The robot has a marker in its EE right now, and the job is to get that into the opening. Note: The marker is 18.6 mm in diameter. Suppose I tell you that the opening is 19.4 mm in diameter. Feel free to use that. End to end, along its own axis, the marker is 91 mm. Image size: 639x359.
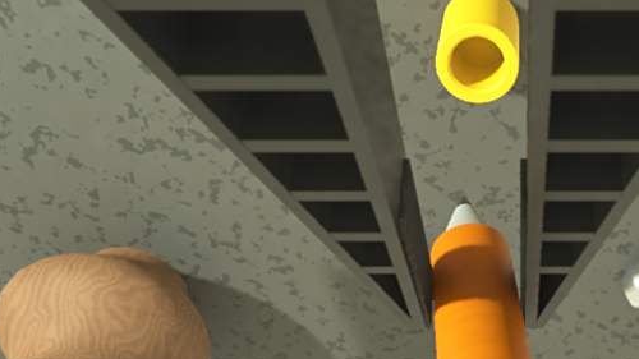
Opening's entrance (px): (477, 65)
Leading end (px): (463, 200)
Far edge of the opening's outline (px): (475, 90)
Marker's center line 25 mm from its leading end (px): (471, 259)
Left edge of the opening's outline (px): (449, 61)
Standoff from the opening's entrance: 89.4 mm
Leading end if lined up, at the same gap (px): (464, 209)
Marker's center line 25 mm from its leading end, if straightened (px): (458, 259)
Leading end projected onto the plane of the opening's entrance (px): (477, 57)
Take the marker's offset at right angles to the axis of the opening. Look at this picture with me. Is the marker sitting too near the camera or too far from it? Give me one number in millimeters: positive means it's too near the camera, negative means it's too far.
+2.7 mm
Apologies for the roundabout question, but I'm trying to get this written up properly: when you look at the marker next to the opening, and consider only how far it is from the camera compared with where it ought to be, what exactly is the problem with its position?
It's too close to the camera
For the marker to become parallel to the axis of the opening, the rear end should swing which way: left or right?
Left
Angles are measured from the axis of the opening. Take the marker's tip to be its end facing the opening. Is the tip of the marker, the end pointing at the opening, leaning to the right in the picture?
No
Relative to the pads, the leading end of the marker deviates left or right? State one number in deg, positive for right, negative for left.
-7
